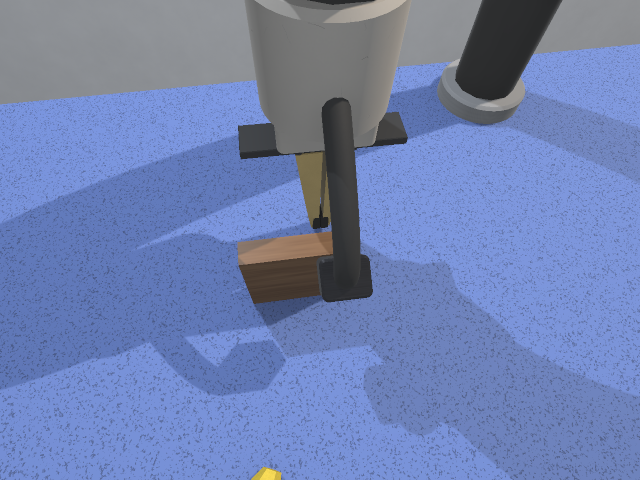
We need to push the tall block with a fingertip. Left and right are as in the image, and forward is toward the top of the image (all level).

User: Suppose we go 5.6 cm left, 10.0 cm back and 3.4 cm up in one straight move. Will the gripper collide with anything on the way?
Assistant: Yes
